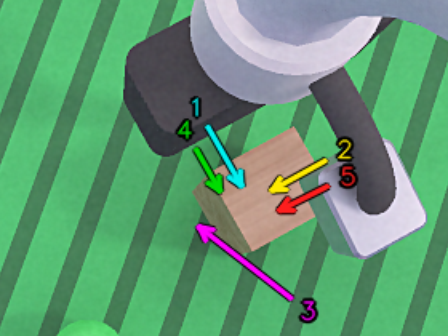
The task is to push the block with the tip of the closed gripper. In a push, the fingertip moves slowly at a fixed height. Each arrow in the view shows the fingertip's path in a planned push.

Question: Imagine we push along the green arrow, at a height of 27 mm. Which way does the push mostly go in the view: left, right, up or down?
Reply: down

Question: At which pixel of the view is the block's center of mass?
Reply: (258, 197)

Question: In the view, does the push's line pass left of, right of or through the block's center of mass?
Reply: Left of it

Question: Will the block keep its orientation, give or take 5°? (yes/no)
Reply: no
